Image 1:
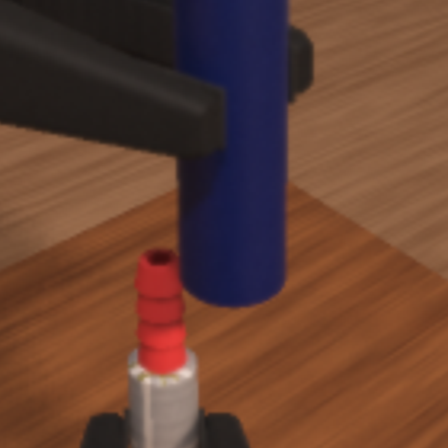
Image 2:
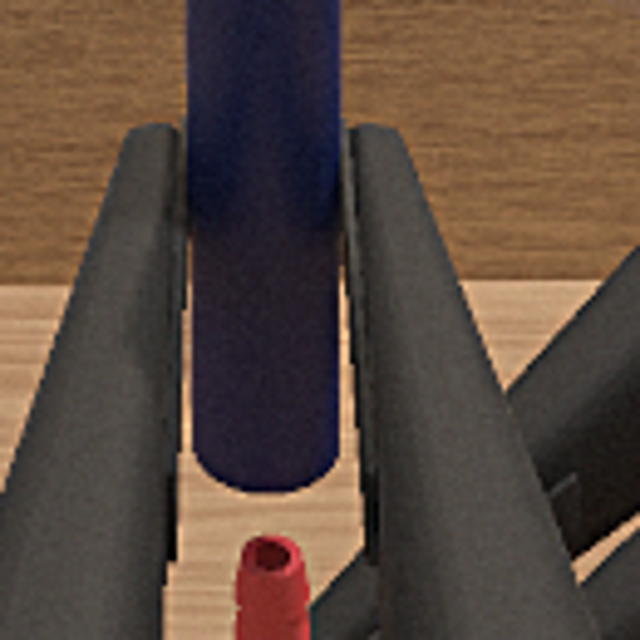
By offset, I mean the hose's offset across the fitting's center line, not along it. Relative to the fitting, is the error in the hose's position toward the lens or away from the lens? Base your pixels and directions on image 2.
Away from the lens

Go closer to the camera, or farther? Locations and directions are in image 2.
Closer.

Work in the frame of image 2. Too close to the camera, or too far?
Too far.
